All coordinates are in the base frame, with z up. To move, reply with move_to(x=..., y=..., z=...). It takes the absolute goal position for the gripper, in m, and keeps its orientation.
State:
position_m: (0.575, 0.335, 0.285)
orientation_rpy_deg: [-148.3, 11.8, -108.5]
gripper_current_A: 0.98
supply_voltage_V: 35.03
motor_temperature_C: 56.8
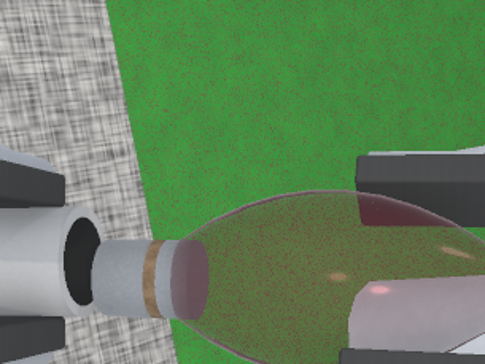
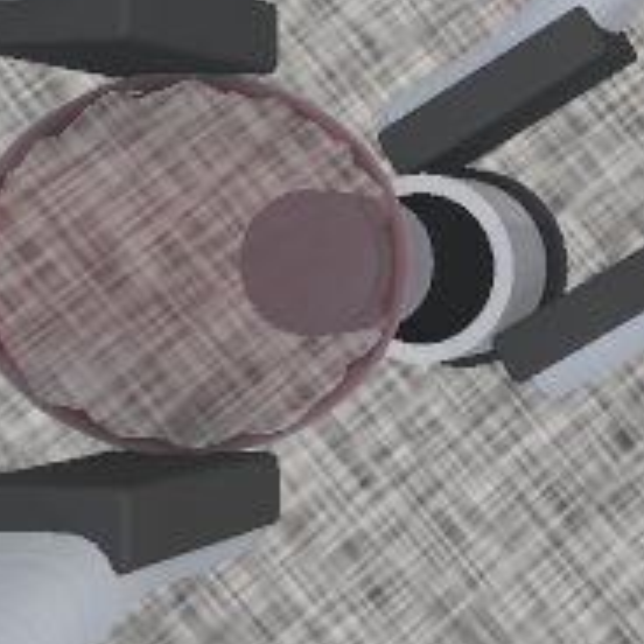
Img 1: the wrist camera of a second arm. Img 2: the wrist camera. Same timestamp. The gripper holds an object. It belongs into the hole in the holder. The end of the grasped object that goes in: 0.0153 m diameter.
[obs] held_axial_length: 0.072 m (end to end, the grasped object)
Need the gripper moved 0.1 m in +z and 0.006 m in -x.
move_to(x=0.569, y=0.335, z=0.385)
